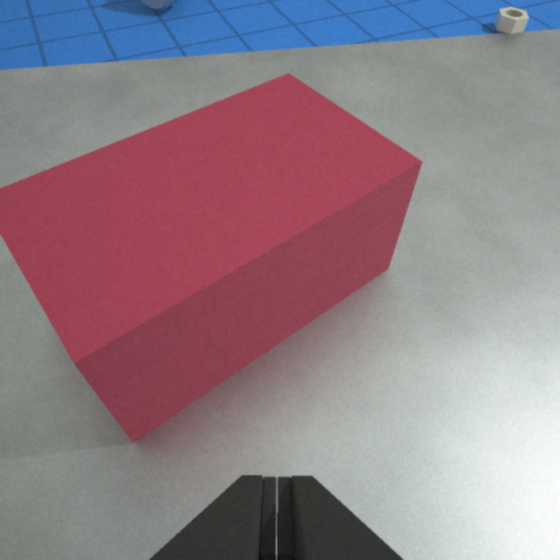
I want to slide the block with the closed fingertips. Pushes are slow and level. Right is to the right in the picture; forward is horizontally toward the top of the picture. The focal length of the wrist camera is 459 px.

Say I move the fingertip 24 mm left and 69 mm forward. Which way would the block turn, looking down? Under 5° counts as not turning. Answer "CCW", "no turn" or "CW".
CW
